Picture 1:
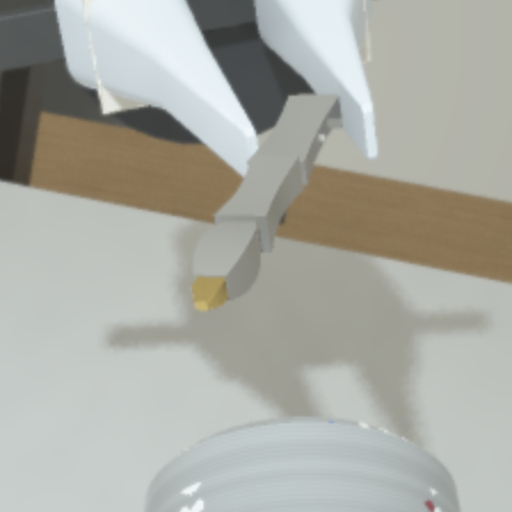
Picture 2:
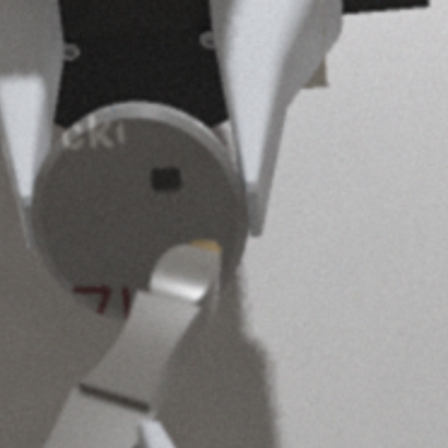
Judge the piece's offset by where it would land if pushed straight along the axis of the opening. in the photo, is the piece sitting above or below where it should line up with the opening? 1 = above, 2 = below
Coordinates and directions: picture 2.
2

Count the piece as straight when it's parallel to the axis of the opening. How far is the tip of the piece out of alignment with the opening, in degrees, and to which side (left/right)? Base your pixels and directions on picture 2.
17 degrees, right

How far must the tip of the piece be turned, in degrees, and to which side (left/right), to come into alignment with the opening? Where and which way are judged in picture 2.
17 degrees, left

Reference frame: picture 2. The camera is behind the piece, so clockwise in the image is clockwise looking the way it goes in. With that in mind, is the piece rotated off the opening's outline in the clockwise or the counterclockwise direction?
It's rotated off in the clockwise direction.

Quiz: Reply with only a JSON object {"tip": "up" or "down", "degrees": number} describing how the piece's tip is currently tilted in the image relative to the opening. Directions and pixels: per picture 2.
{"tip": "up", "degrees": 20}

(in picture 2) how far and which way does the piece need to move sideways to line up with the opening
6 mm left

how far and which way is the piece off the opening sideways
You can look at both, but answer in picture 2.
6 mm right
